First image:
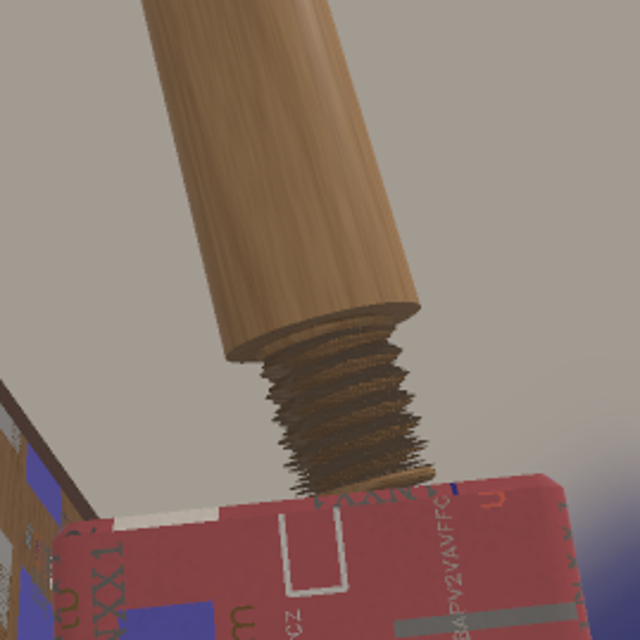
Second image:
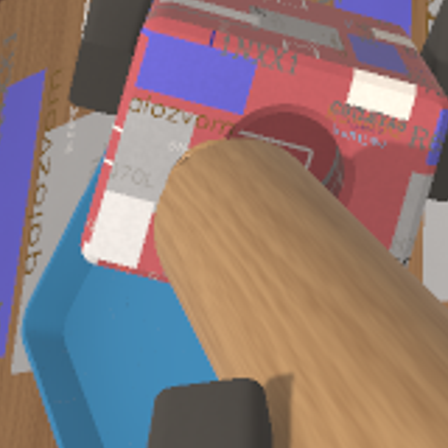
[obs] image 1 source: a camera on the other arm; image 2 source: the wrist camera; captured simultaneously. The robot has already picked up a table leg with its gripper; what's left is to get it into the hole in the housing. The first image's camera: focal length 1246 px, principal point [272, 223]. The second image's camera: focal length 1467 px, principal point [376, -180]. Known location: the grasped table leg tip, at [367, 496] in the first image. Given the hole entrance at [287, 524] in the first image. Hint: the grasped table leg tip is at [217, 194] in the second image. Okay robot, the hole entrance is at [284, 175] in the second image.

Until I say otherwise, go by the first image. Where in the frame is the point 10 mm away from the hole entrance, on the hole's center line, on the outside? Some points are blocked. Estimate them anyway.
[278, 427]
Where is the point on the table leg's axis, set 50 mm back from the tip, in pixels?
[252, 70]
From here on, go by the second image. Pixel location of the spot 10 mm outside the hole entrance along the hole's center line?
[286, 194]
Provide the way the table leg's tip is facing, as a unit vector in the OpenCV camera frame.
[-0.26, 0.03, 0.97]
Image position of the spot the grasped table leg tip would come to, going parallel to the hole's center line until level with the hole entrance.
[218, 189]
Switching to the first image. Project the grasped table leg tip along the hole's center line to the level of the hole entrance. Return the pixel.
[370, 521]
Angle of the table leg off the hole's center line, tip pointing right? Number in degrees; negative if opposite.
8
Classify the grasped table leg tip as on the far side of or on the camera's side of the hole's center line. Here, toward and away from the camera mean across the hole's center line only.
far side
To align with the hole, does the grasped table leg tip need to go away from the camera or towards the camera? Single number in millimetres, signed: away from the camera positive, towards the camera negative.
-4
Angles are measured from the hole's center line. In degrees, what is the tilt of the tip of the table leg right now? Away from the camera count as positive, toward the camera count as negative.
+6°
